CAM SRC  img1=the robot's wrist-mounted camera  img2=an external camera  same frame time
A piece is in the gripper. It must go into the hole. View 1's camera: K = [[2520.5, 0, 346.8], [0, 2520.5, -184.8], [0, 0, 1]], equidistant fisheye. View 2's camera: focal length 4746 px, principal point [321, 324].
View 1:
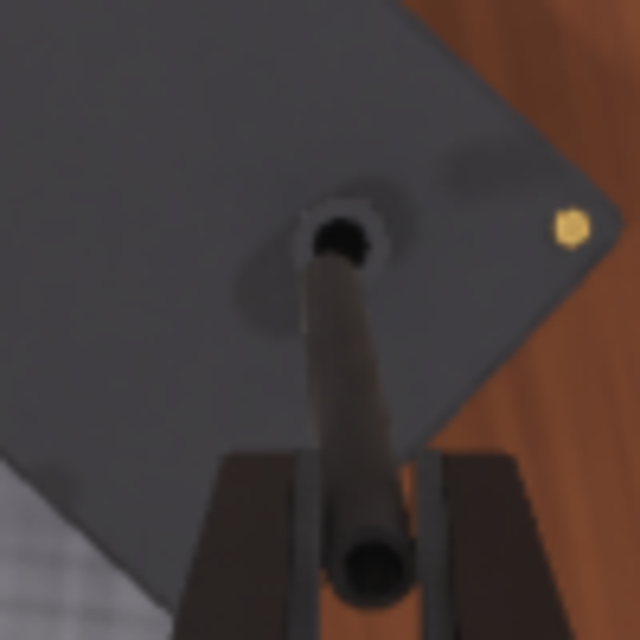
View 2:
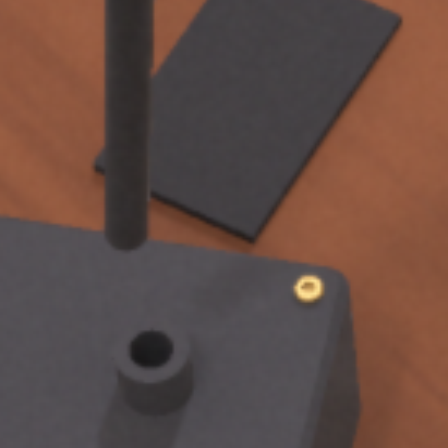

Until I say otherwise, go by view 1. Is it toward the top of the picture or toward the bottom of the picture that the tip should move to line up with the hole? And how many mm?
Up, 0.7 mm

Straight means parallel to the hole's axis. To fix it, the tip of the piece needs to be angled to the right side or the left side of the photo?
It needs to be angled to the right side.

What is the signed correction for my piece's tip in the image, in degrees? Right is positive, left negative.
2°

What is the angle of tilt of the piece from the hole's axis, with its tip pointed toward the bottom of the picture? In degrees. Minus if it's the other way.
-7

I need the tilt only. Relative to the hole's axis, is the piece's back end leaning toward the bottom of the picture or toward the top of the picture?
Down
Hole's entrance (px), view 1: [340, 246]
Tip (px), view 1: [329, 284]
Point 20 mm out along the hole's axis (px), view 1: [340, 263]
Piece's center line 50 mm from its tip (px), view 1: [350, 425]
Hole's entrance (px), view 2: [151, 349]
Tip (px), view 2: [126, 231]
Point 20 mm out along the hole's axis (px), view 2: [138, 276]
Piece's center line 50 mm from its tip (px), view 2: [129, 51]
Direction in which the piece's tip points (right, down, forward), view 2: [-0.04, 0.43, 0.90]
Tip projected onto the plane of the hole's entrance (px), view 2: [147, 356]
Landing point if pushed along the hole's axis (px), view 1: [331, 252]
